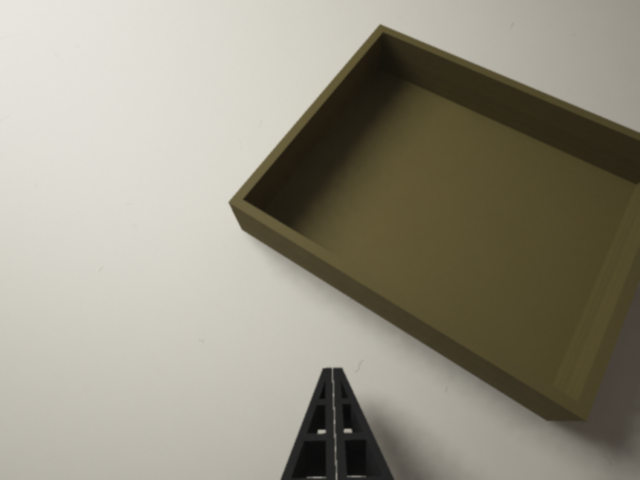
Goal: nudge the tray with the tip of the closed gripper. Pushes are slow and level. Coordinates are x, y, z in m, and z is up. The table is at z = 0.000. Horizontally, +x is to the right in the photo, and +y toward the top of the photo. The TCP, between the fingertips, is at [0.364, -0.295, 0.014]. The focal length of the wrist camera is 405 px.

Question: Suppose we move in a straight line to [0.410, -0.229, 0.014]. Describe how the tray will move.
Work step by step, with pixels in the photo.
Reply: The push goes from [332, 374] to [444, 204].
In the photo, it goes mostly up.
The center of mass is at [448, 199]. Projected to the push's height, it's at [452, 191].
The push's line passes through the center of mass.
Pushing up, through the center of mass, slides it with almost no turn.
Answer: It slides along with almost no turn.
